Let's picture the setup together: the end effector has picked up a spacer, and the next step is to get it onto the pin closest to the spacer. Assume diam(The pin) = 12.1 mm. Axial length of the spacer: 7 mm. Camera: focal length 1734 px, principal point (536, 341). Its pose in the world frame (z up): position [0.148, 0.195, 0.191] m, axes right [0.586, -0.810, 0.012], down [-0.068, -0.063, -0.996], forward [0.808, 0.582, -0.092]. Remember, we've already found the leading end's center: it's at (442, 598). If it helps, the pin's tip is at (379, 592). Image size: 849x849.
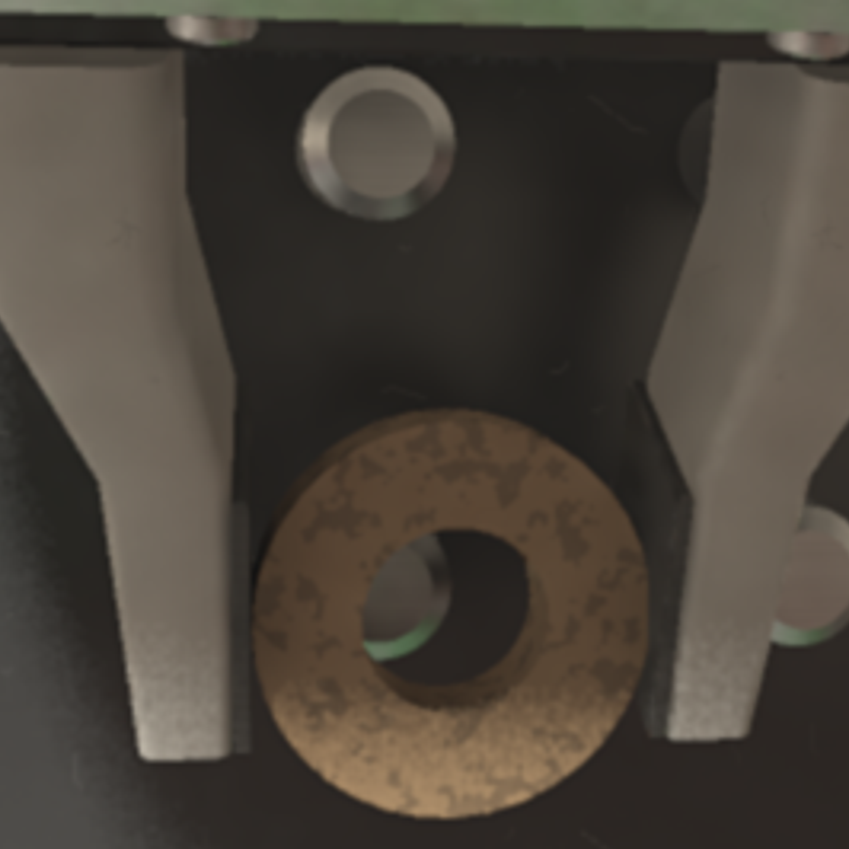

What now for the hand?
Tilt the spacer's back end 2 degrees left, pivoting on its leading end. Move the spacer 4.9 mm left. Then slide it straight on.

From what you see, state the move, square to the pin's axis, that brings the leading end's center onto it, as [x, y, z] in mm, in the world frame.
[-3.5, 3.4, 0.1]

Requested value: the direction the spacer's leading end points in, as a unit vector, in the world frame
[0.68, 0.74, 0.00]

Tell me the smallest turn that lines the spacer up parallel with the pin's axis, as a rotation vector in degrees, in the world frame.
[0, 0, -2]
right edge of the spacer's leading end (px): (627, 589)
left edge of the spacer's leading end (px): (249, 608)
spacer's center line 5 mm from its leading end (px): (452, 613)
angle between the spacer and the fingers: 69 degrees
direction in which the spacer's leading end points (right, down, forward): [-0.20, -0.09, 0.98]

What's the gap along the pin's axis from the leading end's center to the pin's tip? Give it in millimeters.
Hard to tell from nearly end-on: about 0 to 14 mm. A side view would help.
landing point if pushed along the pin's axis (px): (439, 591)
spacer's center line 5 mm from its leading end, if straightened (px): (449, 613)
